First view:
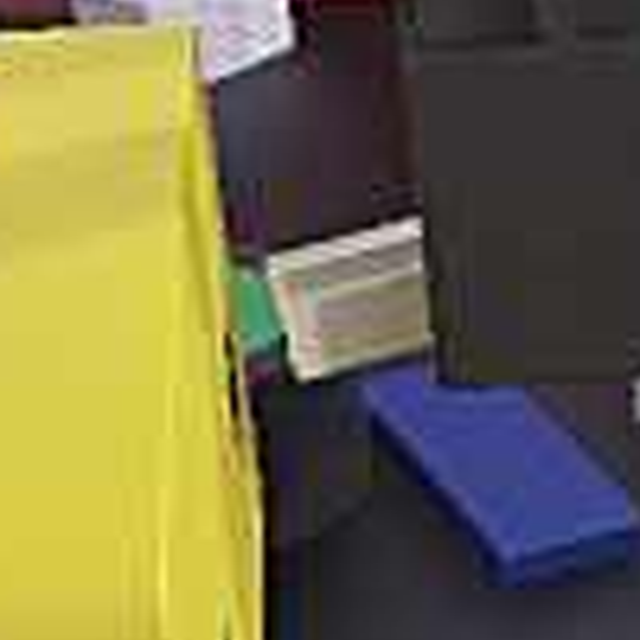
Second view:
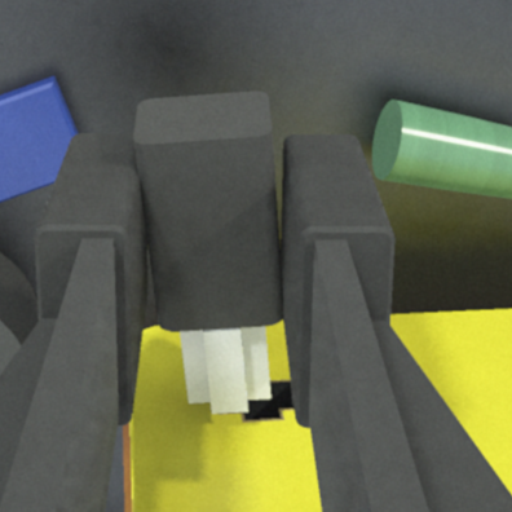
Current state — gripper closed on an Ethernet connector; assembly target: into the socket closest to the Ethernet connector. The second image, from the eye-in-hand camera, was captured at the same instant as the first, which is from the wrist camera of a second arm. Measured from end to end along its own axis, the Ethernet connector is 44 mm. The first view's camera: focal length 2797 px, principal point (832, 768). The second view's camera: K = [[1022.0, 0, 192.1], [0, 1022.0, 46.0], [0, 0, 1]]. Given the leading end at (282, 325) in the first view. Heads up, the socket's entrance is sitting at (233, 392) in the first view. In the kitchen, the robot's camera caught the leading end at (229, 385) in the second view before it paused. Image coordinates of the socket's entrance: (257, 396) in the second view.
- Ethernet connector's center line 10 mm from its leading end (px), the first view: (390, 295)
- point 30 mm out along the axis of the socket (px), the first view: (568, 366)
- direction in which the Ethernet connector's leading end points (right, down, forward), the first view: [-0.95, 0.29, -0.12]
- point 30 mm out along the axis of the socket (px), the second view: (260, 211)
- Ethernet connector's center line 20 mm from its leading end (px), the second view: (218, 273)
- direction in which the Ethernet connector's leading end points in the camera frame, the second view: [0.09, 0.90, 0.43]
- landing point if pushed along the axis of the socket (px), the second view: (229, 414)
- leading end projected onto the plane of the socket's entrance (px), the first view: (228, 329)

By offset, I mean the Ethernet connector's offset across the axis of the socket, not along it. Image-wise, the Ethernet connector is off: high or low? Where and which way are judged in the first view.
High

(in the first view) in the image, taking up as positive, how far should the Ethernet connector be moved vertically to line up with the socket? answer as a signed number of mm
-5.6 mm

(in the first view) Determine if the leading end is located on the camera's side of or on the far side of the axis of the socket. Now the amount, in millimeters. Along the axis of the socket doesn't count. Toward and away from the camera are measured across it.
far side, 2.5 mm

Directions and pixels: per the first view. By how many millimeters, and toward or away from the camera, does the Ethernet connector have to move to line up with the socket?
2.5 mm toward the camera.

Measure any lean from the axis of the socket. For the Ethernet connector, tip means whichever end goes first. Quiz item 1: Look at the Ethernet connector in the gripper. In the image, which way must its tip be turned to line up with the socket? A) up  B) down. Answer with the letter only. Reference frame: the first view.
A

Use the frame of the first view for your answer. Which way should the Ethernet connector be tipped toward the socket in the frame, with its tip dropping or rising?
rising

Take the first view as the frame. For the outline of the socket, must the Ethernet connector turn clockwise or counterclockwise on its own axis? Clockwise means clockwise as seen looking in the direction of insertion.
counterclockwise
